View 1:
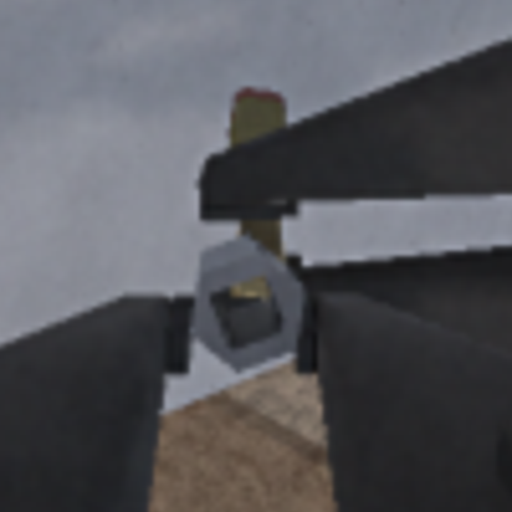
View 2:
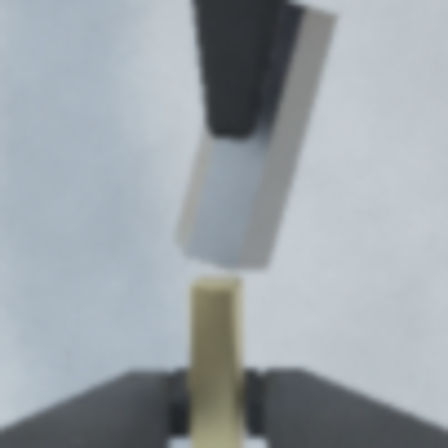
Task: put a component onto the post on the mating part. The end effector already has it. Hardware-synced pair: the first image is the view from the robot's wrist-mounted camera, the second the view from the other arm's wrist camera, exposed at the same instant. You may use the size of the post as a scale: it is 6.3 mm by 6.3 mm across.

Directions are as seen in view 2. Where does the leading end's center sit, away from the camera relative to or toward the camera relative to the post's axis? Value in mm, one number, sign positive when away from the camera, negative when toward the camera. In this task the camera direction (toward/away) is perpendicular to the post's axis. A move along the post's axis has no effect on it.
2.7

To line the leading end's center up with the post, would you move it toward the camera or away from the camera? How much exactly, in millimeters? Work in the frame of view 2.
2.7 mm toward

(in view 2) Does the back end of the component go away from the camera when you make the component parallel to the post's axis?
Yes

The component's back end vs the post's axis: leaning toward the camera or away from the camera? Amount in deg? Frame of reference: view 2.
3° toward

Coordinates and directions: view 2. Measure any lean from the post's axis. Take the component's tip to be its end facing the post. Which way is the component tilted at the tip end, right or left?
Left

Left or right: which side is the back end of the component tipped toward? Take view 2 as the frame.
Right

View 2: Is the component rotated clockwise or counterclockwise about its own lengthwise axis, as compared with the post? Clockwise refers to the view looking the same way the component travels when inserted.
Counterclockwise
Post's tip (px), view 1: [258, 277]
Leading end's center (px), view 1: [239, 281]
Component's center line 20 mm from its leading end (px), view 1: [243, 297]
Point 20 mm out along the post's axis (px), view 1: [259, 335]
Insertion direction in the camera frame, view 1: [0.04, -0.30, 0.95]
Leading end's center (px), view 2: [220, 257]
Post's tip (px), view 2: [216, 279]
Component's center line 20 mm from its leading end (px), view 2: [259, 111]
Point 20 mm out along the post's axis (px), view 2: [214, 125]
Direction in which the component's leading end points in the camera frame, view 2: [-0.25, 0.92, 0.29]
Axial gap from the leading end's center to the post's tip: 2.5 mm
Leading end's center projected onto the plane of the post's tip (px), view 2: [220, 275]
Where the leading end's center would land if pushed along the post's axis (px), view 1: [239, 275]

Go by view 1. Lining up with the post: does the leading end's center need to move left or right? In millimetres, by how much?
2.7 mm right

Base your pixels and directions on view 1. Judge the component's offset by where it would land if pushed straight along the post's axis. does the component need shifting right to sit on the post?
yes
